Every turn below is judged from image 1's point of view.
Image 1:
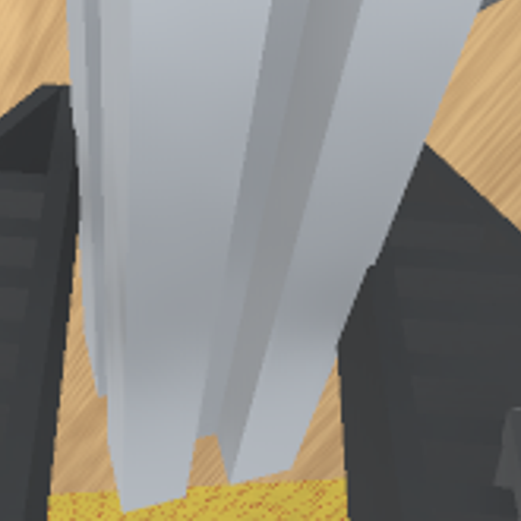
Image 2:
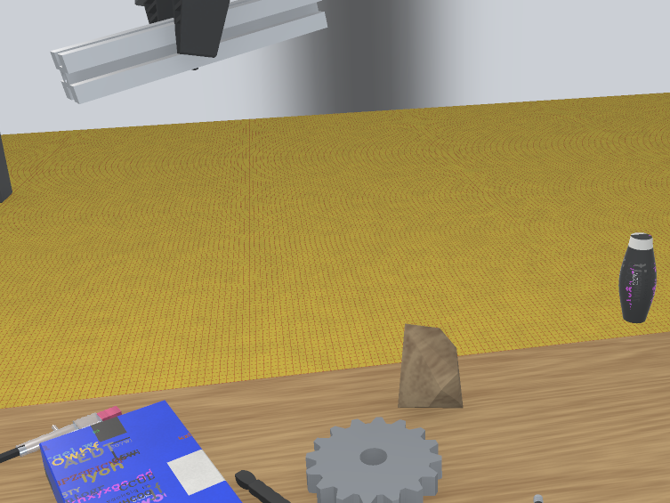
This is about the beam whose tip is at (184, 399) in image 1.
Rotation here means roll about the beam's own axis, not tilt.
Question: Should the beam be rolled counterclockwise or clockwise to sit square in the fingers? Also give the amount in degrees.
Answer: Clockwise, 17 deg
